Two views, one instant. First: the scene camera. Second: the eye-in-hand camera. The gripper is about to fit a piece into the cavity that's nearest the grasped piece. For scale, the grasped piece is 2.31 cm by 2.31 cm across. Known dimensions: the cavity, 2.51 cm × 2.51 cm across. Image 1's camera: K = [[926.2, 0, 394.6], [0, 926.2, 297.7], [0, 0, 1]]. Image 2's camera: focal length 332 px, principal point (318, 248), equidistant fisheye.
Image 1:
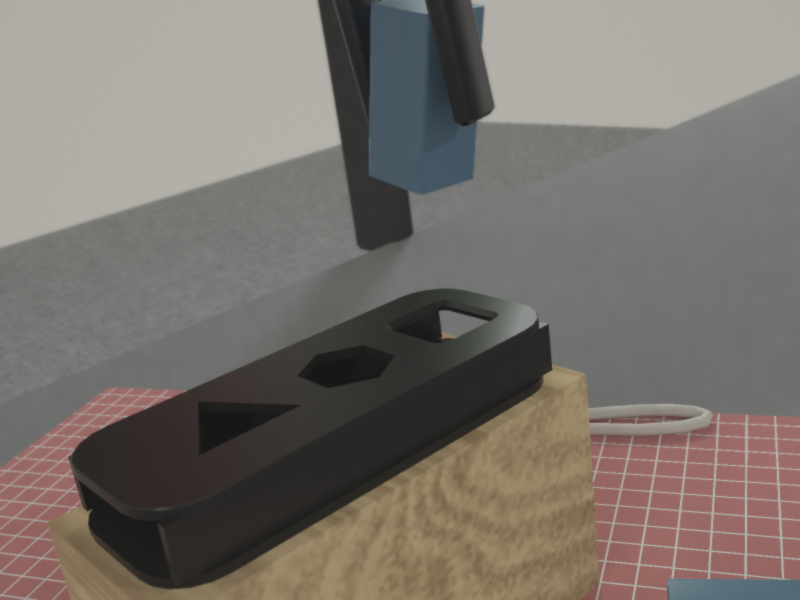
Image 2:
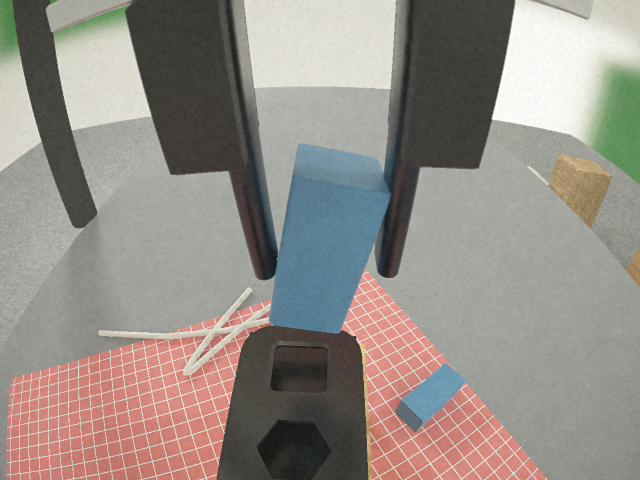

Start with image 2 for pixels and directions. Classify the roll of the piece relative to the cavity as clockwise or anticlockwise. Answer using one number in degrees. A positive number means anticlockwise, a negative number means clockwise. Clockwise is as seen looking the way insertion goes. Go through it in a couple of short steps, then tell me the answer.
Across its bottom, its midline runs from (271, 297) to (339, 307)
Matched to the cavity, that would run from (271, 297) to (339, 308)
So it's rolled about 1° anticlockwise
So: 1
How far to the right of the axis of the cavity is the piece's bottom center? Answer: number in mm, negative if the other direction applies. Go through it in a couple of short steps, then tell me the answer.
Bottom at (306, 303), cavity at (299, 366)
Gap along the axis ≈ 49.0 mm
Pushed straight in, it lands at (308, 375)
Its miss has a component of 7.8 px to the right
Scale that way ≈ 2.23 px/mm
Offset = 7.8 / 2.23 = 3.5 mm
So: 3.5
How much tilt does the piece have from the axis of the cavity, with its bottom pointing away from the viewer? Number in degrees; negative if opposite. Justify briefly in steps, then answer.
Bottom at (306, 303)
30 mm back along its center line: (325, 228)
If it were straight, that would be at (304, 229)
The difference has a component of 1.3 px away from the viewer
At about 2.1 px/mm, that's 1.3 / 2.1 = 0.6 mm
Its rear end leans asin(0.6 / 30) = 1° that way, so its bottom points toward the viewer
So: -1
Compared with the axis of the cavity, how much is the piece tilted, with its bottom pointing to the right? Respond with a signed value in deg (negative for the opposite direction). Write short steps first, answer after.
Bottom at (306, 303)
30 mm back along its center line: (325, 228)
If it were straight, that would be at (304, 229)
The difference has a component of 20.6 px to the right
At about 3.62 px/mm, that's 20.6 / 3.62 = 5.7 mm
Its rear end leans asin(5.7 / 30) = 11° that way, so its bottom points to the left
So: -11
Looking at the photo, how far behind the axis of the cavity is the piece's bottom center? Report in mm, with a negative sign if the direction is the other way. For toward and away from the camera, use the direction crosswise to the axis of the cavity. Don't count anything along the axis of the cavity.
-5.1
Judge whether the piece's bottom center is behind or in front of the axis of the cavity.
in front
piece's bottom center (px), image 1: (421, 176)
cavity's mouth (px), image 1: (441, 320)
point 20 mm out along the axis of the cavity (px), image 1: (434, 261)
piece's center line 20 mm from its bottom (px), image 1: (423, 109)
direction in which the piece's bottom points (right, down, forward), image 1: [-0.02, 0.89, 0.45]
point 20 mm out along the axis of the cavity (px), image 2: (298, 341)
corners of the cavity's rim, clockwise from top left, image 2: (275, 343), (327, 345), (327, 391), (269, 389)
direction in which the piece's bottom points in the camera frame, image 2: [-0.20, 0.79, 0.59]
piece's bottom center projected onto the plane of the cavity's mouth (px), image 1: (439, 327)
